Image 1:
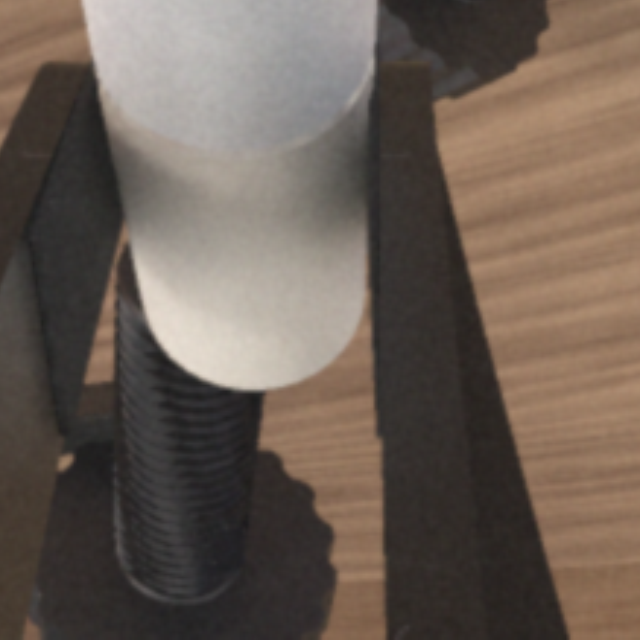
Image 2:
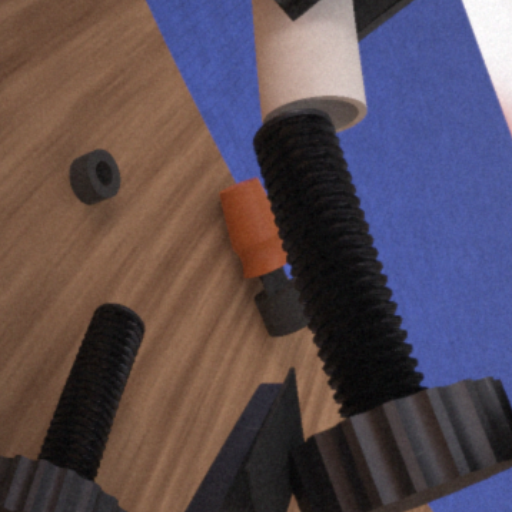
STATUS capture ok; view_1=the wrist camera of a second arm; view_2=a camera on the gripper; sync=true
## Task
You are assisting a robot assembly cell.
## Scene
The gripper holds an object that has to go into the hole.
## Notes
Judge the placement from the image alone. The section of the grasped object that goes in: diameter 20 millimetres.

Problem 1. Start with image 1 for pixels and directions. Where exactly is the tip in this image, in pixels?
(197, 273)
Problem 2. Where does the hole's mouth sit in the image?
(253, 288)
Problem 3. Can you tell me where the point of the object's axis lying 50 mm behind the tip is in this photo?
(183, 483)
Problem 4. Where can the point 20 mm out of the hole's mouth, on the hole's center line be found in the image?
(260, 358)
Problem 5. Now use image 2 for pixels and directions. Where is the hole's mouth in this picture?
(314, 118)
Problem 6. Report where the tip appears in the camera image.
(292, 131)
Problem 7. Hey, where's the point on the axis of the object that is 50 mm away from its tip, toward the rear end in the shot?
(357, 329)
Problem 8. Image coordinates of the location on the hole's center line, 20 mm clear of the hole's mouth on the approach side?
(325, 197)
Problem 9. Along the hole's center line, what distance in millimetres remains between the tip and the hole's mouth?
4.7 mm
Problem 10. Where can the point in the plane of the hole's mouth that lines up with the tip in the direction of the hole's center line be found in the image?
(289, 112)
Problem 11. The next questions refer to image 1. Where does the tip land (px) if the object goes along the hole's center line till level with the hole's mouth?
(195, 255)
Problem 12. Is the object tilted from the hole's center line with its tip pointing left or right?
right
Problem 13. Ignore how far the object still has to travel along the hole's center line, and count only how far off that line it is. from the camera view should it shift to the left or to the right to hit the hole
to the right
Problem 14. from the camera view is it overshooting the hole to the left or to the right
to the left
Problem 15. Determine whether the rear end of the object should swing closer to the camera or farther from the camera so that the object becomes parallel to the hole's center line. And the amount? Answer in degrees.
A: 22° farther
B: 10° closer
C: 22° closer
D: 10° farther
D
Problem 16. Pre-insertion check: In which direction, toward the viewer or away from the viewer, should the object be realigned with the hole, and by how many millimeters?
Toward the viewer, 5.1 mm
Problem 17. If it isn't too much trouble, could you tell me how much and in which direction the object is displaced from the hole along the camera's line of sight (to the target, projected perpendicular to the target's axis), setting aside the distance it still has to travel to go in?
5.1 mm away from the camera
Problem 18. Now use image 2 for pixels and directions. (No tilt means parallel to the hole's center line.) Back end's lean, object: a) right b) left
a
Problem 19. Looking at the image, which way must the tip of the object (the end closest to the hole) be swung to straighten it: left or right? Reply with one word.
right
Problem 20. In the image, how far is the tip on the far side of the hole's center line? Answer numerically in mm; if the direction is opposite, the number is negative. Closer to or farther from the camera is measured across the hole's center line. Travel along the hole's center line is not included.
-5.7
